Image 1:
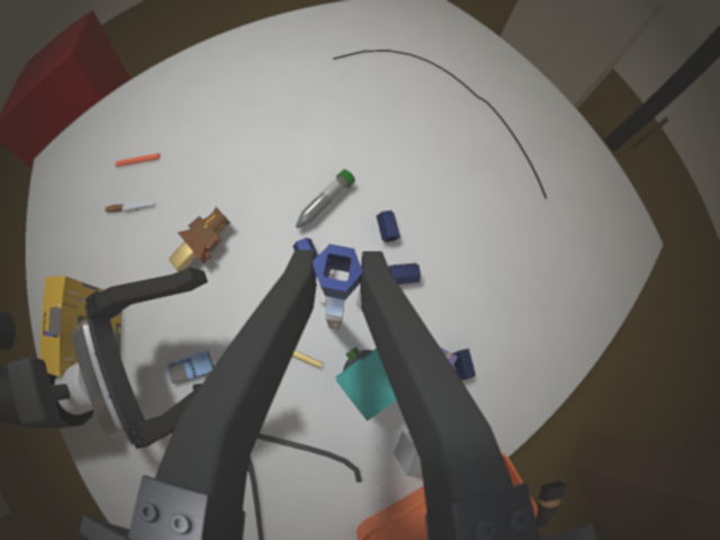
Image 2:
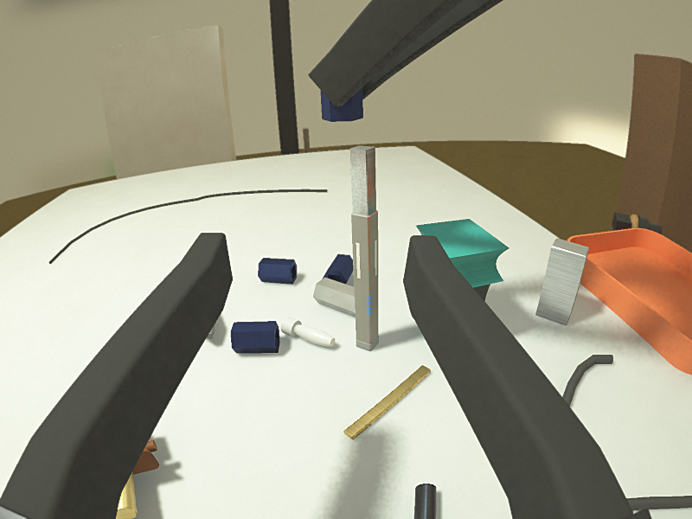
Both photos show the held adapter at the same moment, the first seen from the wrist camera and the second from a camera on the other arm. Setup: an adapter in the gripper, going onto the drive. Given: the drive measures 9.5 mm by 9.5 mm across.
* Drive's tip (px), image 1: [335, 306]
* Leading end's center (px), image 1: [338, 280]
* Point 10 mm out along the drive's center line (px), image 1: [335, 303]
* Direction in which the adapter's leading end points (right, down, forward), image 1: [-0.05, 0.23, 0.97]
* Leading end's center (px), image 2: [342, 118]
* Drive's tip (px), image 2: [362, 147]
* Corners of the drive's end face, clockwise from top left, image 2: [349, 148], [359, 145], [375, 146], [366, 150]
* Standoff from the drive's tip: 14 mm
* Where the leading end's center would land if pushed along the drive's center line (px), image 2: [343, 146]
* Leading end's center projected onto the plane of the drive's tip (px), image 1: [338, 286]

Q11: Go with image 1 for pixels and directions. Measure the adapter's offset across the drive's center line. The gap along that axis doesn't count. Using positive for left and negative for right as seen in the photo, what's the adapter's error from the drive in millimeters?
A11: -2 mm

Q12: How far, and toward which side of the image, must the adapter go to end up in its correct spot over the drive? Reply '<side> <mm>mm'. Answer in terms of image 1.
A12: left 2mm

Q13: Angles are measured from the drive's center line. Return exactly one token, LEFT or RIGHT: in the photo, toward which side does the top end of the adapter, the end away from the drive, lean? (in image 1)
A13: LEFT

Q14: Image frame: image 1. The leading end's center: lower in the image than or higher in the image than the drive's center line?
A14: Higher

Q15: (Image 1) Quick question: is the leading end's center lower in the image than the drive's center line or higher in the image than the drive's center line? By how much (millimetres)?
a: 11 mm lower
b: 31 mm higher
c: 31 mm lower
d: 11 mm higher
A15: d

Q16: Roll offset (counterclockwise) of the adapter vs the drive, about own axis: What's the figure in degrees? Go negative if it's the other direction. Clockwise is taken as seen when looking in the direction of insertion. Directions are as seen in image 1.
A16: -0.7

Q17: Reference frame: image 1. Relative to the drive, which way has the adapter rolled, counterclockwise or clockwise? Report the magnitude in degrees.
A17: Clockwise, 0.7 degrees

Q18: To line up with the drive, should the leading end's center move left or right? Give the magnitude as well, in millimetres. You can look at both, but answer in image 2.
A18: Right, 9 mm

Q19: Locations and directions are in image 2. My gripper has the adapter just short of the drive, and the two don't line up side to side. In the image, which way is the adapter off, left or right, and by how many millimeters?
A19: Left, 9 mm
